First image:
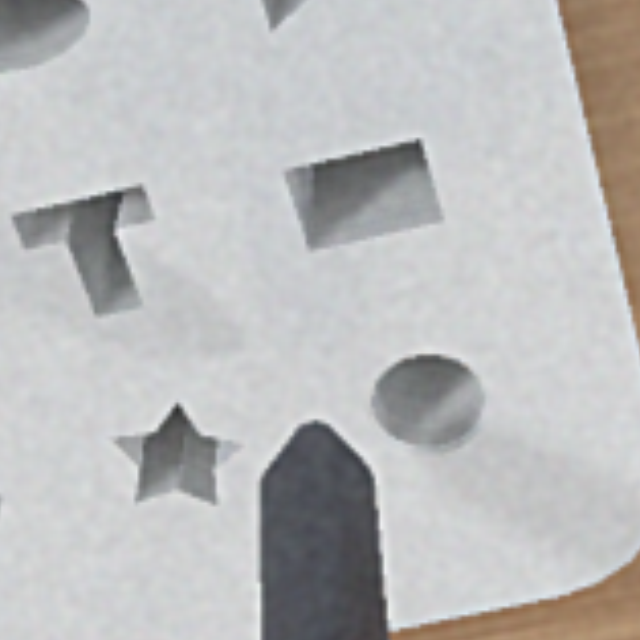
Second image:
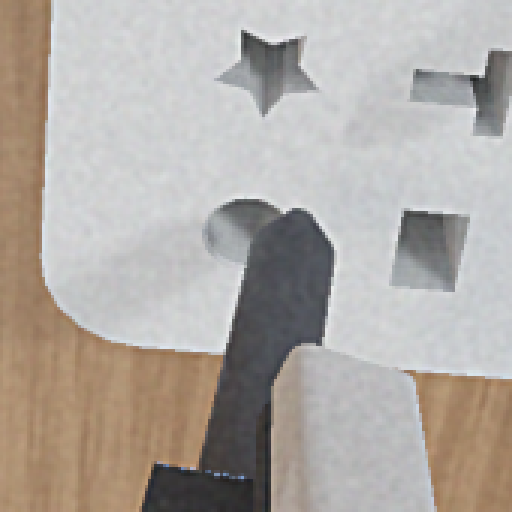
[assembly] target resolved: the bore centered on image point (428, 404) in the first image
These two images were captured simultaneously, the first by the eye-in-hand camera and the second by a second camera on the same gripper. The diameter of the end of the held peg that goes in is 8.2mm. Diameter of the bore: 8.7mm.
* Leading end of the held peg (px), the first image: (314, 436)
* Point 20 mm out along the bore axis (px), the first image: (438, 592)
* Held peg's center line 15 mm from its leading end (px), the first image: (323, 602)
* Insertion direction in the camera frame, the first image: [-0.01, -0.43, 0.90]
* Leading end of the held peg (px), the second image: (299, 221)
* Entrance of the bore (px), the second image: (248, 234)
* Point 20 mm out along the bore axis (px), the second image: (240, 375)
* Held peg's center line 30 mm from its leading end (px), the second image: (251, 469)
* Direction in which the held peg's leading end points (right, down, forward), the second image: [0.11, -0.44, 0.89]
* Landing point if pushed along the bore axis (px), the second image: (299, 179)
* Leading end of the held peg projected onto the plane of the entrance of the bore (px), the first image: (316, 379)
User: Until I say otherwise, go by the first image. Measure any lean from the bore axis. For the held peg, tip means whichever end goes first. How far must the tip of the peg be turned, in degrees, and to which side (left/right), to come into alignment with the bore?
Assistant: 3.5 degrees, right
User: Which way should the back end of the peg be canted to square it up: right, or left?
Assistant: It should be canted left.
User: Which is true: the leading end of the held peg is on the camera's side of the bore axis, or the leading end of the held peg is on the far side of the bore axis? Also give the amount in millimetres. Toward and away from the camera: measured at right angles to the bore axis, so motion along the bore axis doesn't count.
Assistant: Camera's side, 2 mm
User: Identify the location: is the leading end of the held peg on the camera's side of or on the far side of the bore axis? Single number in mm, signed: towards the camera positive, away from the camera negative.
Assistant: 2
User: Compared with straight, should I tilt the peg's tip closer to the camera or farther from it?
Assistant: Farther from the camera.
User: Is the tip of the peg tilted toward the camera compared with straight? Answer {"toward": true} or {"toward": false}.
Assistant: {"toward": true}
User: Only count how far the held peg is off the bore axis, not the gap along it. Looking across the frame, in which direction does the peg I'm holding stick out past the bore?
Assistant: To the left.
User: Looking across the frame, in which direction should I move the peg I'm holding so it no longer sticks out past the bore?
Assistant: To the right.
